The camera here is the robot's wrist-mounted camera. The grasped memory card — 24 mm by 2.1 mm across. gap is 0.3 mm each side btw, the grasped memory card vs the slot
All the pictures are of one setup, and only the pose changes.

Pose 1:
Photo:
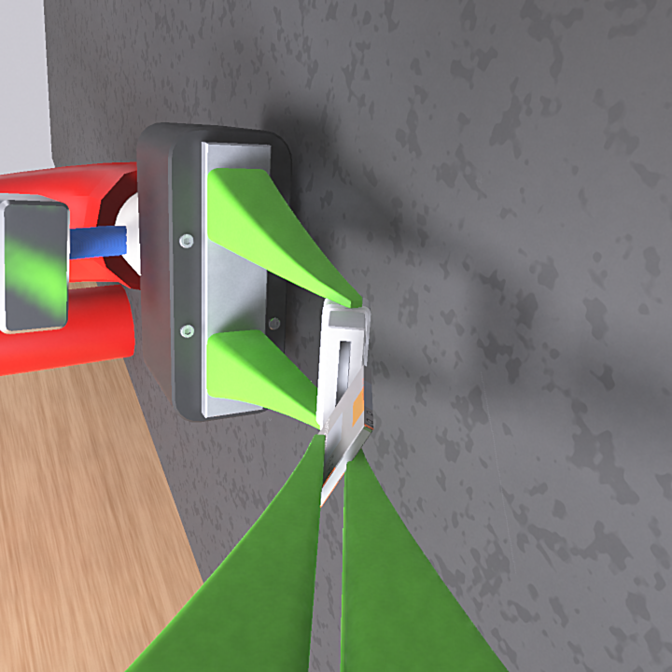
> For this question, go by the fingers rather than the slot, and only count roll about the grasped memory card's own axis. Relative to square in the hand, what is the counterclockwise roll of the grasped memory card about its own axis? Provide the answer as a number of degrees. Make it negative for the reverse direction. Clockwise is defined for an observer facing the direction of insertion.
-27
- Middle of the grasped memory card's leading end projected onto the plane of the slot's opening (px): [340, 399]
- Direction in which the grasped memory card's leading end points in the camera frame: [0.04, -0.31, 0.95]

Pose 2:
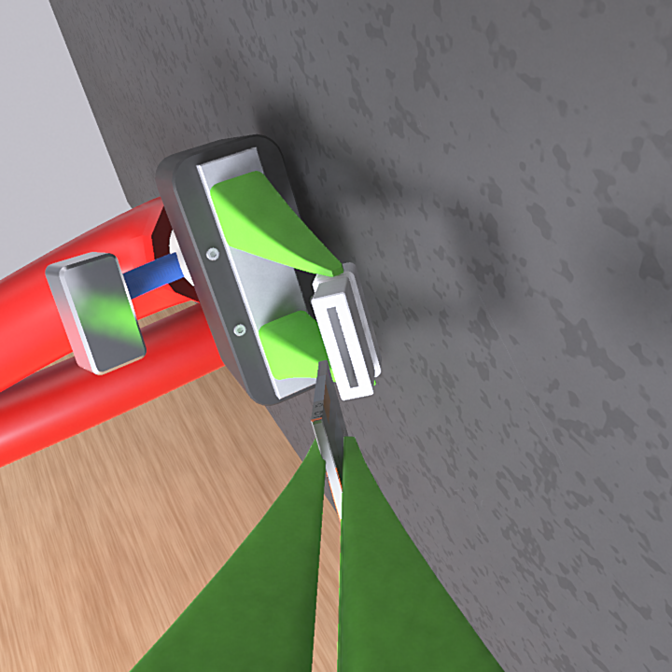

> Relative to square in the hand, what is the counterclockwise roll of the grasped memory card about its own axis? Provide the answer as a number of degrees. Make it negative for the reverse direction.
18
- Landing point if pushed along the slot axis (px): [346, 357]
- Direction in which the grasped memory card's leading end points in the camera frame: [0.02, -0.31, 0.95]
